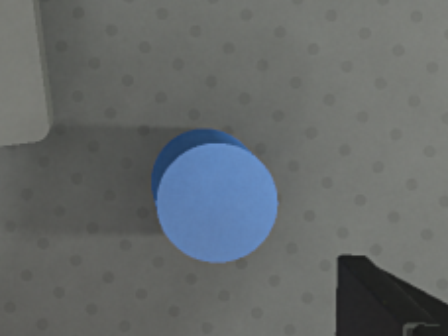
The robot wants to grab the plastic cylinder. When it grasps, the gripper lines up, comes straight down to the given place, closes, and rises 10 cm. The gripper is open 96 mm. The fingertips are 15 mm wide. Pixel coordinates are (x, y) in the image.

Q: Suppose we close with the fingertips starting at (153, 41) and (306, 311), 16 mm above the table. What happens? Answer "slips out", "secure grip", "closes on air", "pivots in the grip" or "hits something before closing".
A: secure grip
